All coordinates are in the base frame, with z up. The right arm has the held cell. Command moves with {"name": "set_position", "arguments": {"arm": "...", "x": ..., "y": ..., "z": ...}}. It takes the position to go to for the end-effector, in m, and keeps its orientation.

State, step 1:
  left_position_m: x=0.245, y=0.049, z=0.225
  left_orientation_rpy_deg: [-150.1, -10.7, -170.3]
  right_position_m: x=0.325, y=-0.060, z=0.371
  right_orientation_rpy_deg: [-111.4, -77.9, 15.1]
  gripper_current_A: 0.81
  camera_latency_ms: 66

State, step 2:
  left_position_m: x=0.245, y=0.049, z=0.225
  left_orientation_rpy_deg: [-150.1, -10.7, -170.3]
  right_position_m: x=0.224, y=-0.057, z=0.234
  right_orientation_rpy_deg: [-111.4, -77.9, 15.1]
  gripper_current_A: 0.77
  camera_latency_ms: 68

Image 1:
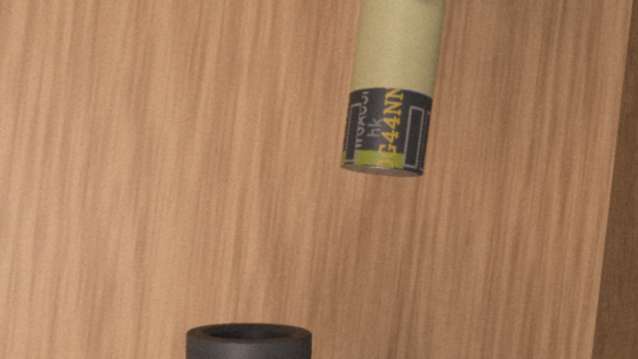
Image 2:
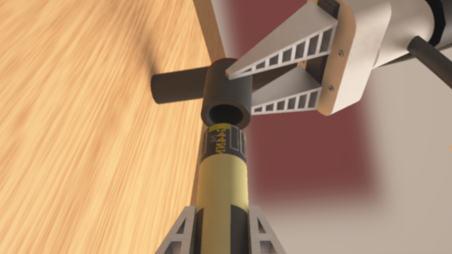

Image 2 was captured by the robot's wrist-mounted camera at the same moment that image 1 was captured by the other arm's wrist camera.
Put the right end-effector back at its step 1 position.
{"name": "set_position", "arguments": {"arm": "right", "x": 0.325, "y": -0.060, "z": 0.371}}

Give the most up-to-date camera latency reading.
68 ms

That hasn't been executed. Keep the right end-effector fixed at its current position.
{"name": "set_position", "arguments": {"arm": "right", "x": 0.224, "y": -0.057, "z": 0.234}}
